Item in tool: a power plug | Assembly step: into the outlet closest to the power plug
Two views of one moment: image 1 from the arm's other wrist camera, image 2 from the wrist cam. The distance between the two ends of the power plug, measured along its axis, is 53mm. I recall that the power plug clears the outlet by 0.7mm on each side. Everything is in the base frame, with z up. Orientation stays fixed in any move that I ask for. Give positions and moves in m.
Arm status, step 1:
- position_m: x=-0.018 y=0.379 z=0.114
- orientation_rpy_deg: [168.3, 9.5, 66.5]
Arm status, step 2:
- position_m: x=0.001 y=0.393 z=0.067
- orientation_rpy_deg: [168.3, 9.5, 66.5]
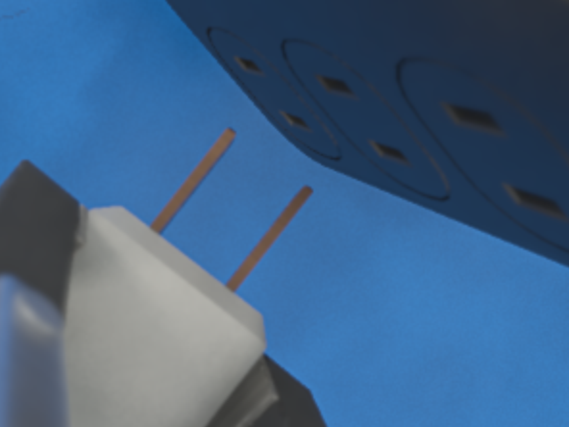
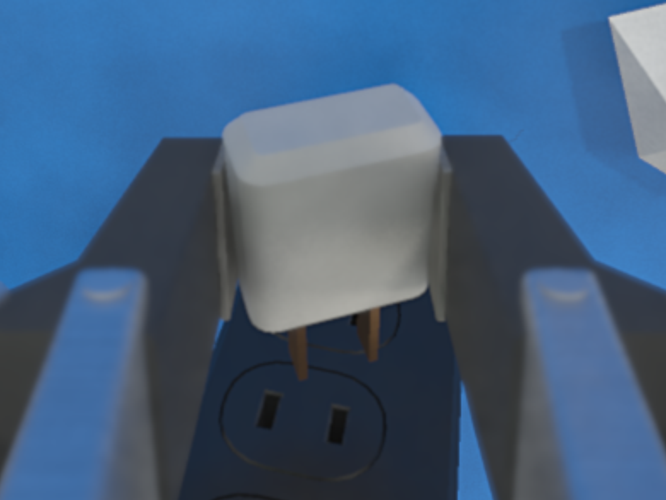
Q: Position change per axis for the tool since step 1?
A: x=0.019 y=0.014 z=-0.047
